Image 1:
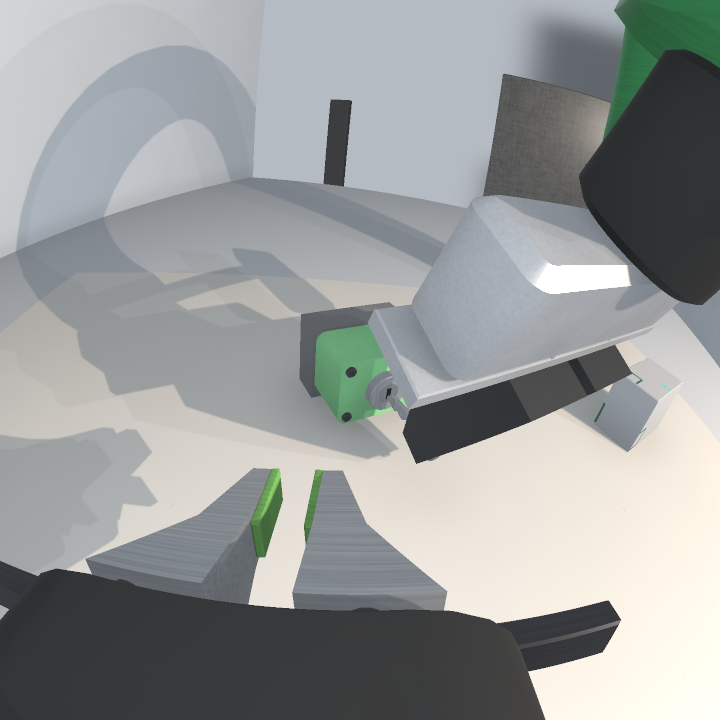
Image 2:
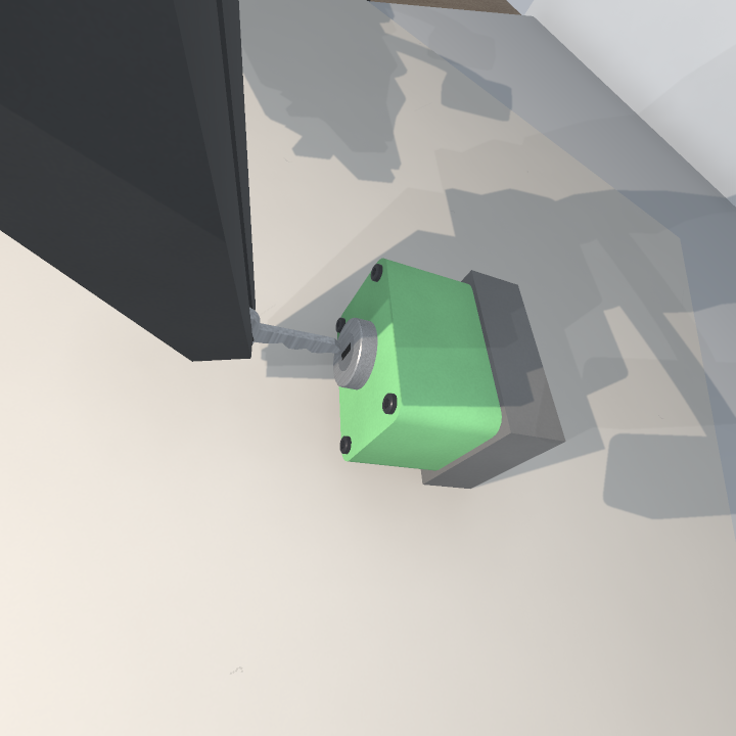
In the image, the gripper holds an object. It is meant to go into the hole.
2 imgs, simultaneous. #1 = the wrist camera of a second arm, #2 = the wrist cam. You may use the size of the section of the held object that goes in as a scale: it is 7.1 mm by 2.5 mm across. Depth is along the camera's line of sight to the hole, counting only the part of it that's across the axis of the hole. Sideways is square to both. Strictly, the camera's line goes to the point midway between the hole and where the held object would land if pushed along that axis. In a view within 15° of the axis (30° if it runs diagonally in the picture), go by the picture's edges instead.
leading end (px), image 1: (389, 396)
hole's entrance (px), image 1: (388, 393)
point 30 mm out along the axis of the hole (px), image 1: (417, 427)
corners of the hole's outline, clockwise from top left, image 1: (387, 388), (391, 387), (389, 398), (385, 399)
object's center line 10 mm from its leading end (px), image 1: (398, 407)
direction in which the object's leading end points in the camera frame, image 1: [-0.47, -0.52, 0.71]
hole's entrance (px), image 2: (346, 352)
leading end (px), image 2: (339, 348)
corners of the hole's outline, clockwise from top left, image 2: (350, 342), (350, 349), (341, 361), (341, 354)
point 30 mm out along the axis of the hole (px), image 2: (256, 333)
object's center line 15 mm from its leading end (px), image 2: (295, 340)
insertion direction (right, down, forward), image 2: [0.90, 0.18, 0.40]
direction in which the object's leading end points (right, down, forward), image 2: [0.90, 0.16, 0.41]
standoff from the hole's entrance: 2.4 mm
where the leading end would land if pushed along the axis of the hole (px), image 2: (345, 349)
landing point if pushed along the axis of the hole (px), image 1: (387, 394)
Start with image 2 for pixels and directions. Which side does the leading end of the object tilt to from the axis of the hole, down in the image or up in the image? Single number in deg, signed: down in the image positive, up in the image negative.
-1
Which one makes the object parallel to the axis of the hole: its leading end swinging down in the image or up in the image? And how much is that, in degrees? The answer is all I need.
1 degree down
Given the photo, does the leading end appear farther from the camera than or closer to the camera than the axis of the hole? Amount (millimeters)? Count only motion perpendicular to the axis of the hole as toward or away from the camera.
0.8 mm farther
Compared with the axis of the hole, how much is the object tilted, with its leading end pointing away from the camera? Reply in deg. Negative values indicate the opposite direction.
1
